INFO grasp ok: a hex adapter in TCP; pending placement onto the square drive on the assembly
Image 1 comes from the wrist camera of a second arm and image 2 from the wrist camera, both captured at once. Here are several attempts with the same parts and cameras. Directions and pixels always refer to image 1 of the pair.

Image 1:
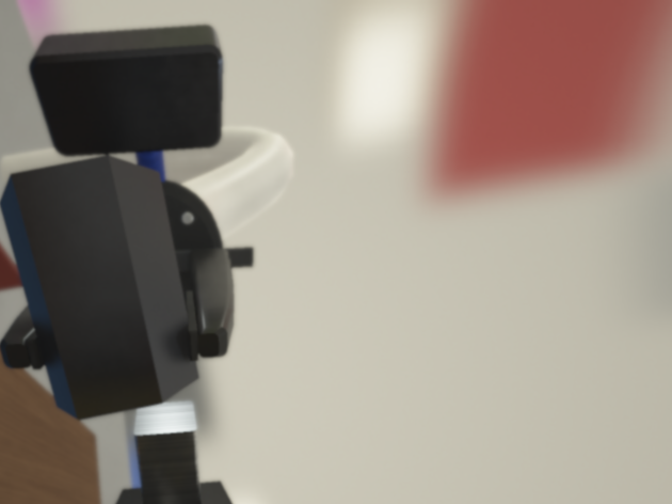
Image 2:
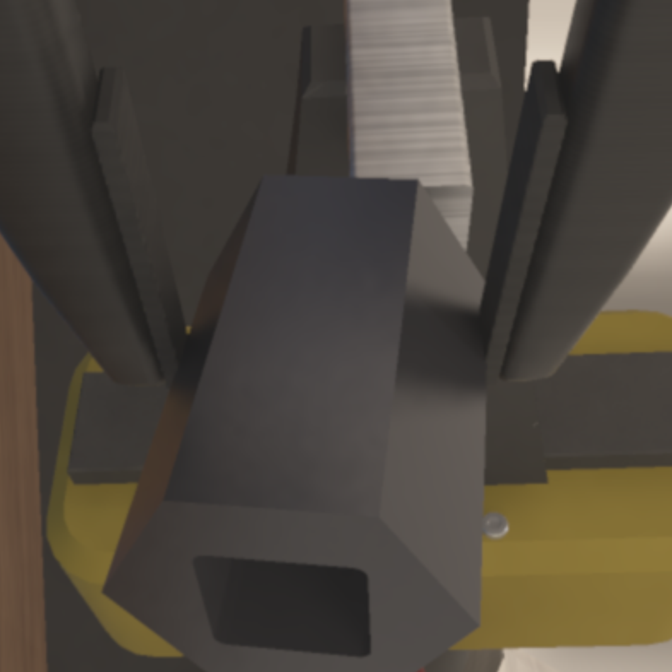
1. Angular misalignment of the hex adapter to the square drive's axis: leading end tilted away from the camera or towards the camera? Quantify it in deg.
13° towards

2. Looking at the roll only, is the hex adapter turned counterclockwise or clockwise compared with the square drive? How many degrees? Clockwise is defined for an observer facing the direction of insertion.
1° counterclockwise
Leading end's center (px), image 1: (128, 393)
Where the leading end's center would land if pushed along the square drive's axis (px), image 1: (132, 420)

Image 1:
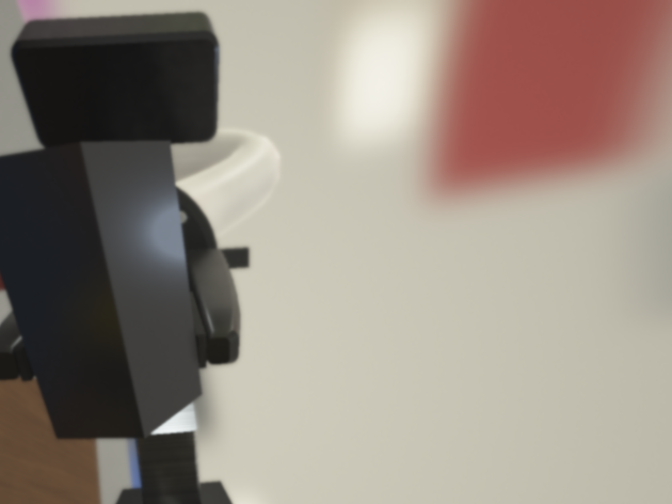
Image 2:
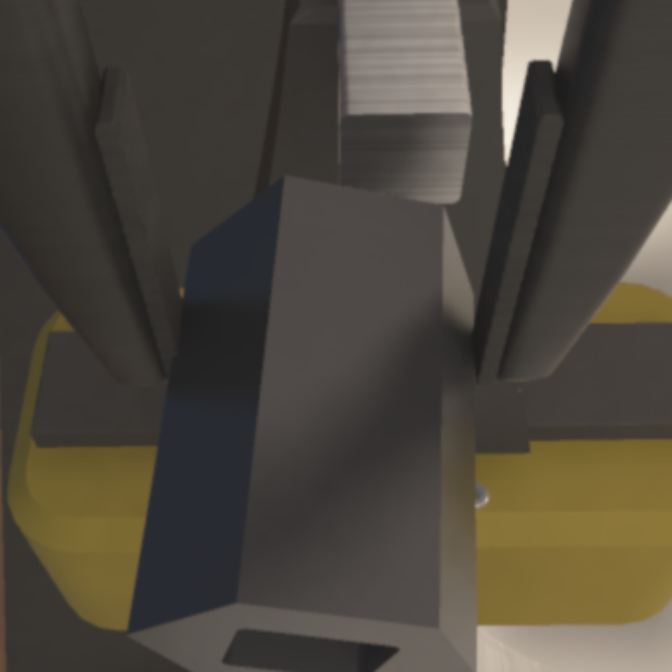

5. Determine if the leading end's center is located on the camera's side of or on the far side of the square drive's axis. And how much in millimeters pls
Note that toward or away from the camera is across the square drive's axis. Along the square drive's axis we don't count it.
5.9 mm to the camera's side

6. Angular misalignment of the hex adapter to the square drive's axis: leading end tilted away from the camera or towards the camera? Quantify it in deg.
2° away

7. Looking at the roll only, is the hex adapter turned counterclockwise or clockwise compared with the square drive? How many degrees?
12° clockwise
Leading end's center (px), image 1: (124, 398)
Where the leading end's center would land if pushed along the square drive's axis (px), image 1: (129, 436)

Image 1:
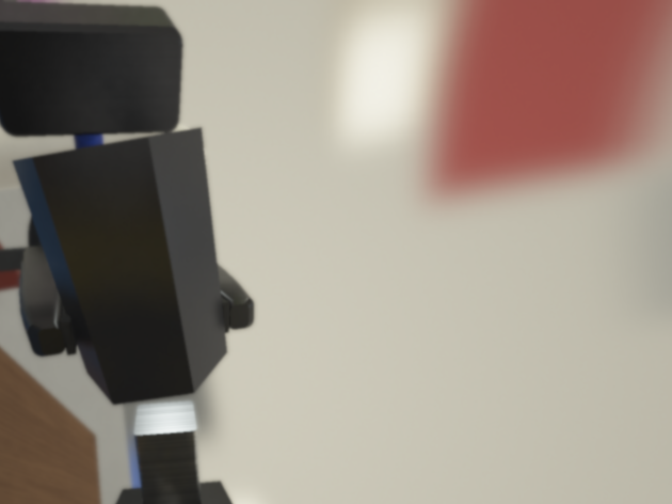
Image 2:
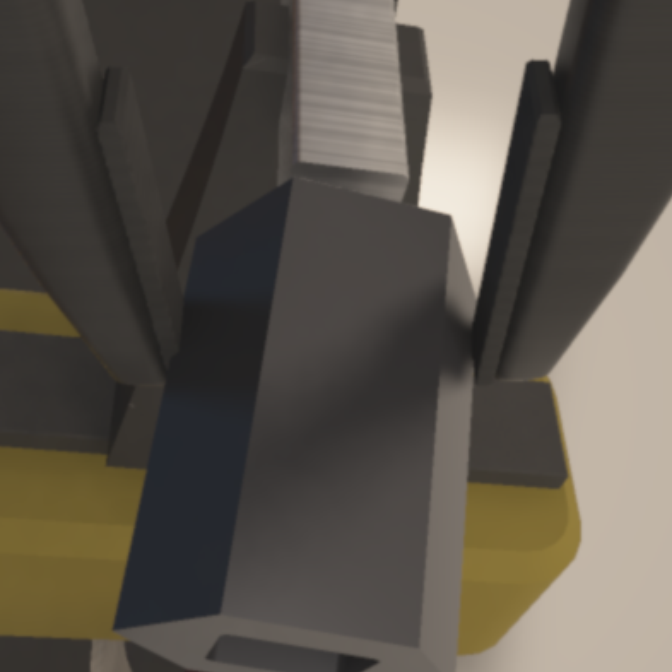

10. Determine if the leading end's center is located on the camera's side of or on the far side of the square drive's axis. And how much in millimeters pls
3.0 mm to the far side

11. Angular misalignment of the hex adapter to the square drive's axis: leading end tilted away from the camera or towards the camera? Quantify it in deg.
7° away

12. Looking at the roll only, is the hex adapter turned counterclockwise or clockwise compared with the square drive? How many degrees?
3° clockwise
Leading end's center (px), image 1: (156, 364)
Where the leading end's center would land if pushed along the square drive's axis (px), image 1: (161, 410)

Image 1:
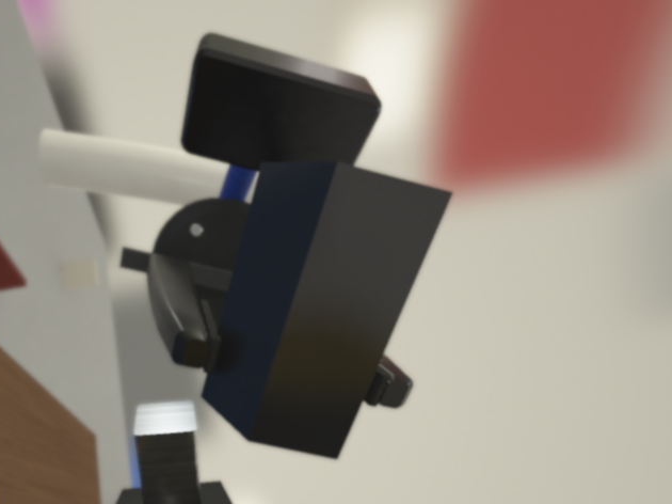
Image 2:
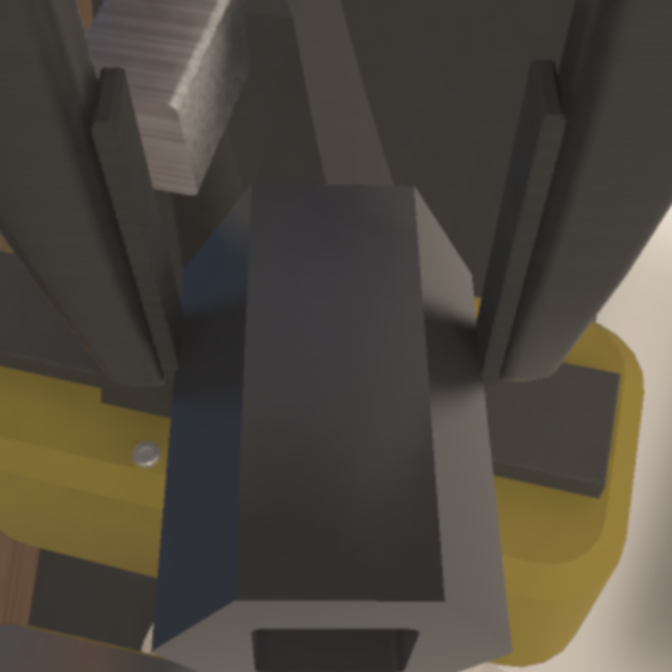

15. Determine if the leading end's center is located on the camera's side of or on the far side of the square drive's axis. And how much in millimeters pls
6.8 mm to the camera's side

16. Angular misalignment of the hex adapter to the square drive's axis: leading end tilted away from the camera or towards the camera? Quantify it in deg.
4° towards

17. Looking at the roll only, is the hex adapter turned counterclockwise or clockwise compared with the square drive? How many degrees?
5° clockwise
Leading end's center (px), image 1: (276, 414)
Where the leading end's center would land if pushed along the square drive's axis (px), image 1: (275, 432)

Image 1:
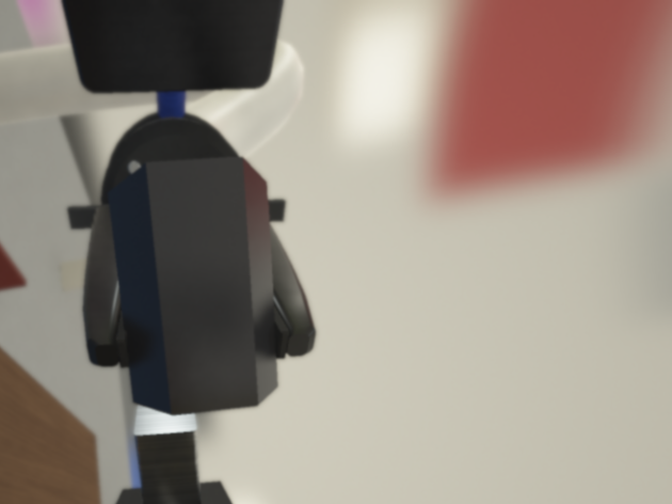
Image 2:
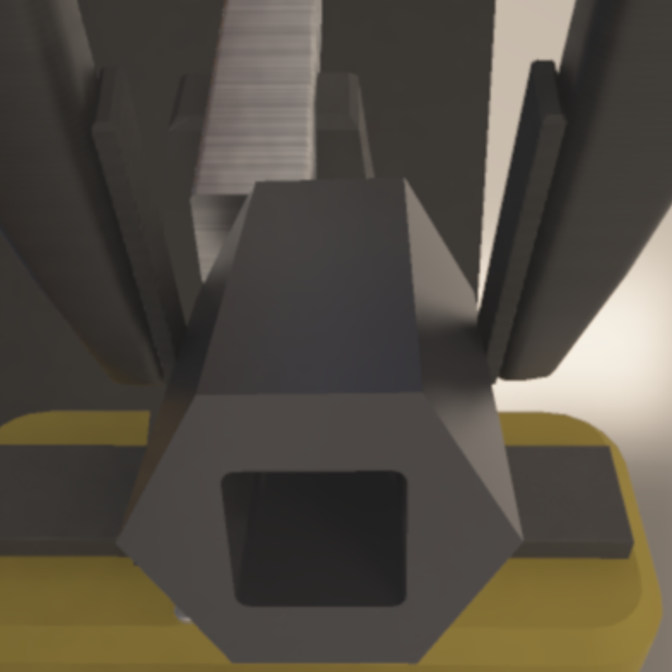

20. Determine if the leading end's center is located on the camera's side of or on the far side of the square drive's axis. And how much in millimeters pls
2.4 mm to the camera's side

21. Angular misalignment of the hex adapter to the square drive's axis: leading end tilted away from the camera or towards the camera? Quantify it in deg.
15° towards

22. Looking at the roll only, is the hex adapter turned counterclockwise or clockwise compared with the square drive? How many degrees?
2° counterclockwise
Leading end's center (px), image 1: (206, 396)
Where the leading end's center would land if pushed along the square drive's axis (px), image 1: (207, 419)
